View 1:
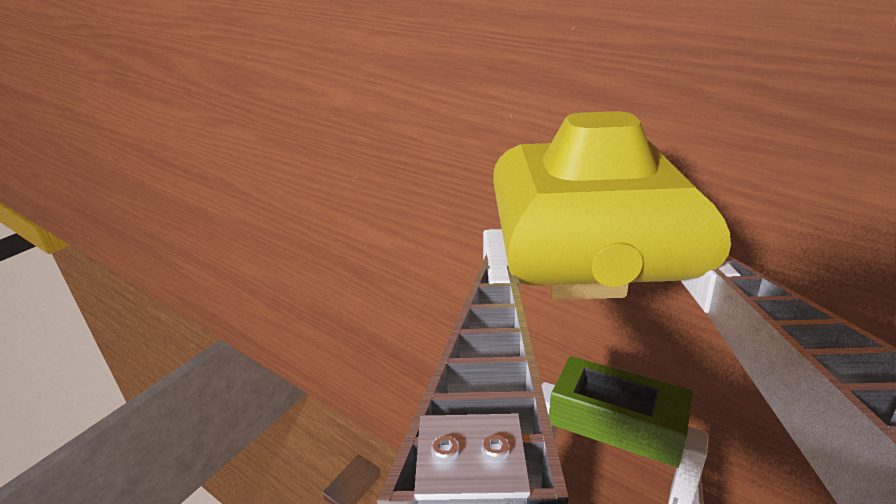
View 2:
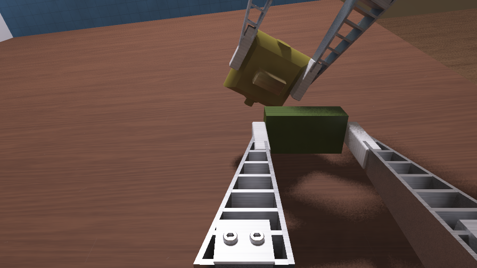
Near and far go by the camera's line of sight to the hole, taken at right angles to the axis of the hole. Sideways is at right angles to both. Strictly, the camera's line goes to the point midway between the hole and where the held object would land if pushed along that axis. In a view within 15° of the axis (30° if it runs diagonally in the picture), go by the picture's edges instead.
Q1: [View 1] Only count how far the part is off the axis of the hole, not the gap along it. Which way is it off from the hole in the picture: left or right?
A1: Left
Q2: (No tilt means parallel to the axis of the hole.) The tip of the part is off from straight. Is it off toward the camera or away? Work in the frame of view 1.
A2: away
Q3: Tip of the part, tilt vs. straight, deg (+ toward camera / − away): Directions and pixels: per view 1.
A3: -3.5°
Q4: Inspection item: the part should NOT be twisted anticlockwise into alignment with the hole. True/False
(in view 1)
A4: True
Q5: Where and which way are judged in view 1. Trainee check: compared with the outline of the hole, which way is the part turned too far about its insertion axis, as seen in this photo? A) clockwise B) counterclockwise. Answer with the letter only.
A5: B
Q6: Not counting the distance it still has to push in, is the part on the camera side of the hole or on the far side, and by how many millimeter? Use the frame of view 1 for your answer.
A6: On the camera side, 10.0 mm.
